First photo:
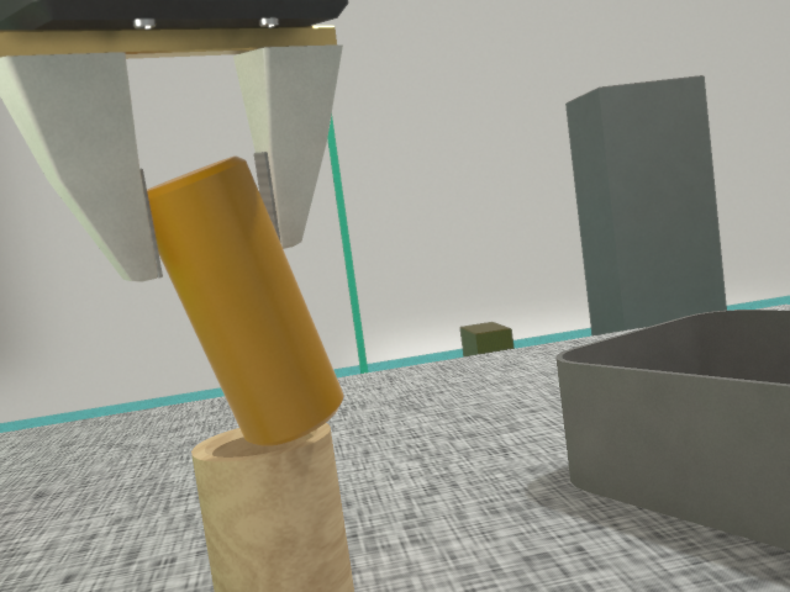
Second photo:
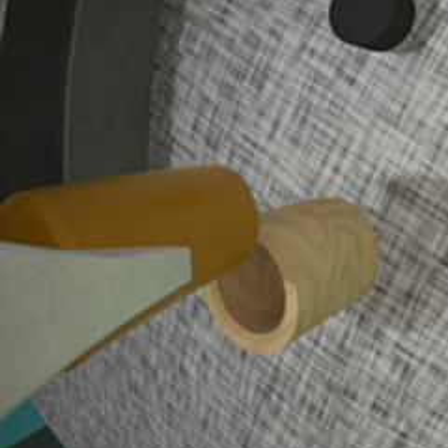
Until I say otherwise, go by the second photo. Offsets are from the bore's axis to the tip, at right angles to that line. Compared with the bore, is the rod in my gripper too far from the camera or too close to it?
It's too close to the camera.
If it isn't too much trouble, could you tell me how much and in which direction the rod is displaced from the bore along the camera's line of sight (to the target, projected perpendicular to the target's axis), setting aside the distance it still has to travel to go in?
6.6 mm toward the camera
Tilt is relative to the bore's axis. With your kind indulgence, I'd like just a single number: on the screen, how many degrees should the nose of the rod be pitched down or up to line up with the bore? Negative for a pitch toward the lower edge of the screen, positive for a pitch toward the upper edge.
-4°
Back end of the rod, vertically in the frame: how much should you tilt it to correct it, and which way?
4°, up
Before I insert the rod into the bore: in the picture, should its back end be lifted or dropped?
Lifted
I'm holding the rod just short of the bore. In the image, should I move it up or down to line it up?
down
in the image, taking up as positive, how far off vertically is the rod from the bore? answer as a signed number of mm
+23.3 mm
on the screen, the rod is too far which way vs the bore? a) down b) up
b
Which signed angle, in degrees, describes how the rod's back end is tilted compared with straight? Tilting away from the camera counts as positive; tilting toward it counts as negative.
-16°
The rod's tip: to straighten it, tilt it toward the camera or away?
Toward, by 16°.
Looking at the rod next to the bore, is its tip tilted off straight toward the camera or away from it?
Its tip is tilted off away from the camera.
